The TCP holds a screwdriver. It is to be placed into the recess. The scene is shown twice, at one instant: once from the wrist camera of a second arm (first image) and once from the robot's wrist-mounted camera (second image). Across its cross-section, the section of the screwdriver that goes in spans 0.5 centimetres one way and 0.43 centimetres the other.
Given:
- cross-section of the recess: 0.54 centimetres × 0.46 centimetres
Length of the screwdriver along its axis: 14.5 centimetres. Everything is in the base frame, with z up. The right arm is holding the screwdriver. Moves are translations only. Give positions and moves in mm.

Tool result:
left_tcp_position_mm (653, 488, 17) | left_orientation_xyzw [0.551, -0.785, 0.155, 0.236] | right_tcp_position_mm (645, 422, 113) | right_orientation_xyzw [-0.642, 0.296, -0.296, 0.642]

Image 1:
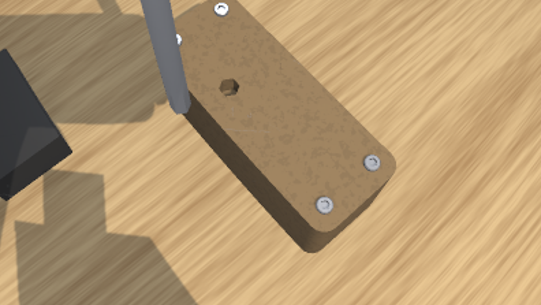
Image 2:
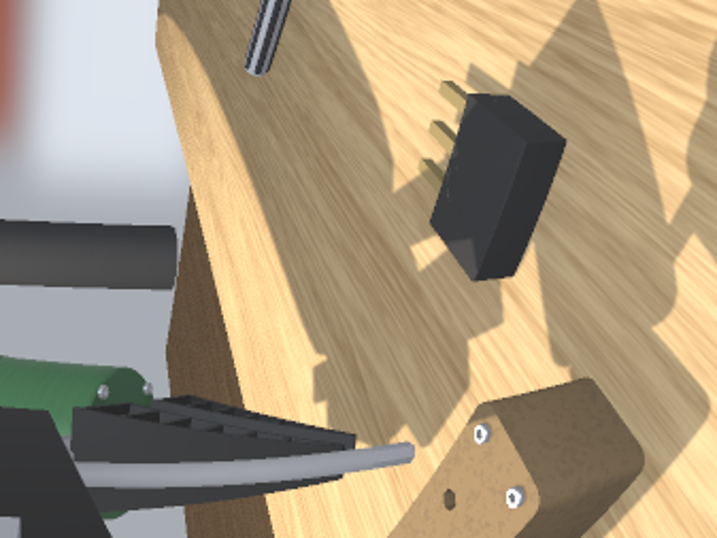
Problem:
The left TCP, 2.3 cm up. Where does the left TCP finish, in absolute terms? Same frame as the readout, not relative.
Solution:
(653, 488, 40)

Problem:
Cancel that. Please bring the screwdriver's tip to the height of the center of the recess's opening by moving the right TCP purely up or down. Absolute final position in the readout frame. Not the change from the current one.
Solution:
(645, 422, 108)
